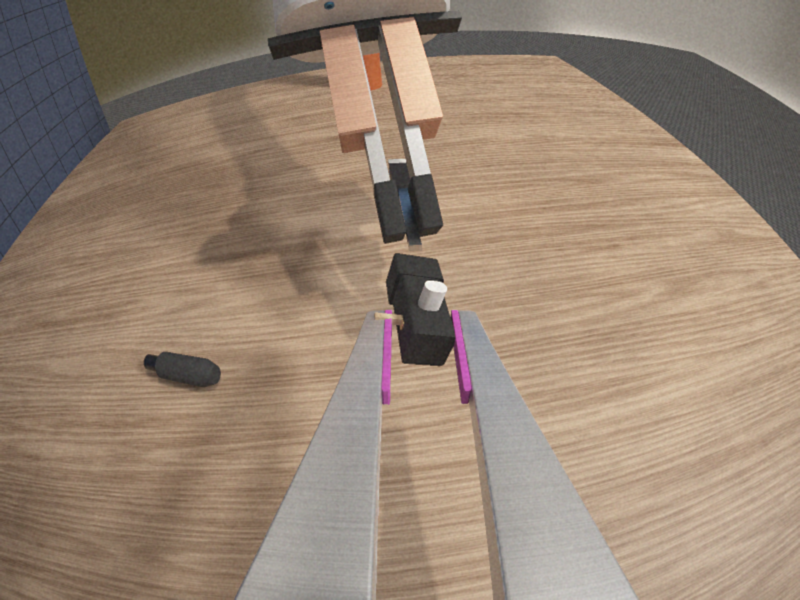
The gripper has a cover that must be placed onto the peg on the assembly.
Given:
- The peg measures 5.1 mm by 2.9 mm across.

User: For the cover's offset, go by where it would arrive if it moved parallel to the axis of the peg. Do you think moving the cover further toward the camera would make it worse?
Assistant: Yes

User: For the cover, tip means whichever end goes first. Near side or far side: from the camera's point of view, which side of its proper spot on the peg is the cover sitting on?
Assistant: Near side

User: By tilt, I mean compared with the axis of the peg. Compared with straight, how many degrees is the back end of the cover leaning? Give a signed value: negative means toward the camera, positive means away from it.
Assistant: +1.8°

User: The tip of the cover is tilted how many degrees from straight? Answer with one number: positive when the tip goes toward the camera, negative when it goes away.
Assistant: +1.8°

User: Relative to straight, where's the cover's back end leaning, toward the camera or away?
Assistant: It's leaning away from the camera.

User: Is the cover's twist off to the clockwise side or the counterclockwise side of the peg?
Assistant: clockwise

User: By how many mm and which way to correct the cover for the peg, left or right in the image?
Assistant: 3 mm right

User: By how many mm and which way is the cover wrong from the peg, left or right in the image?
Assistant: 3 mm left

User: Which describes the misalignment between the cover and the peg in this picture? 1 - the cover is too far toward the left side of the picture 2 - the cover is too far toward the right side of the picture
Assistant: 1

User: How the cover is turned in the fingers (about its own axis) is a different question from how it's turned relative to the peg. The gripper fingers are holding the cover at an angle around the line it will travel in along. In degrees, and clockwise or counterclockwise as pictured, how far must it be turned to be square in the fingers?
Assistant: 14.7 degrees, counterclockwise

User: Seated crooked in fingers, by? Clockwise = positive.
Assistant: +14.7°
